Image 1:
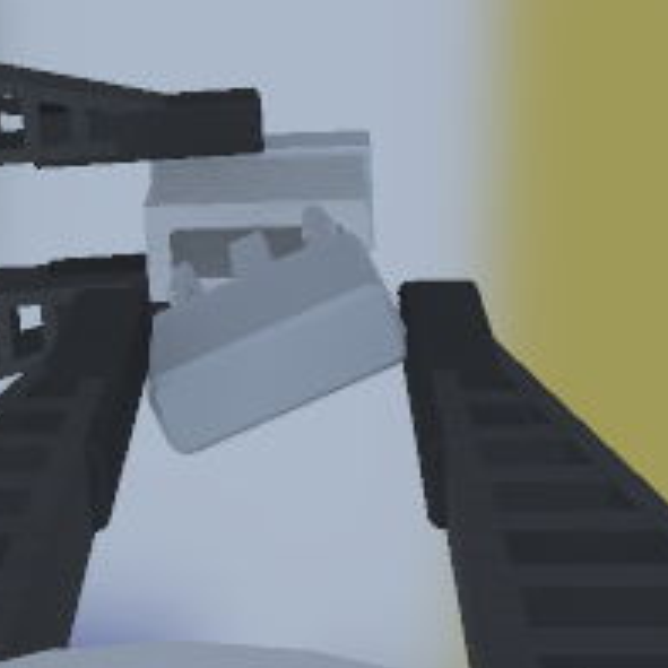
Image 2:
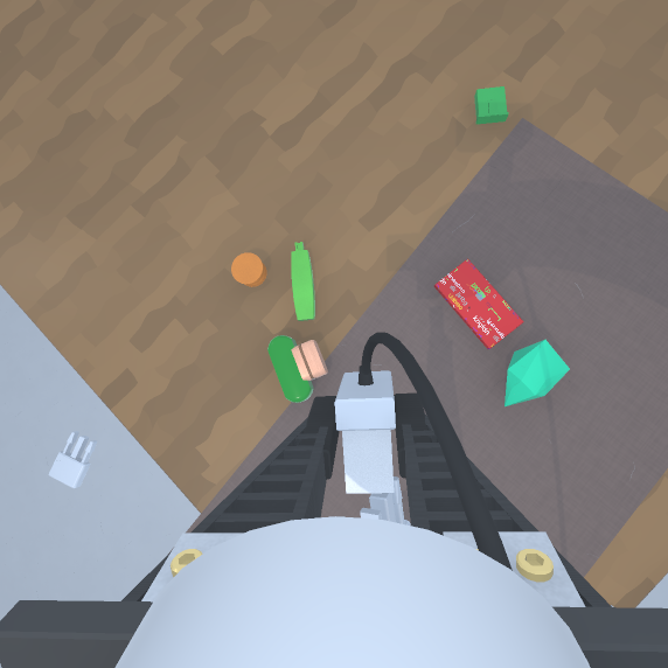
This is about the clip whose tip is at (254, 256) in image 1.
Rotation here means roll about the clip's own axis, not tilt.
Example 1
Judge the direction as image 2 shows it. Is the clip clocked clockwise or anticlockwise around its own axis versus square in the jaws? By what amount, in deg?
21.1 degrees clockwise
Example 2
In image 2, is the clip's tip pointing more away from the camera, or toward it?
Toward
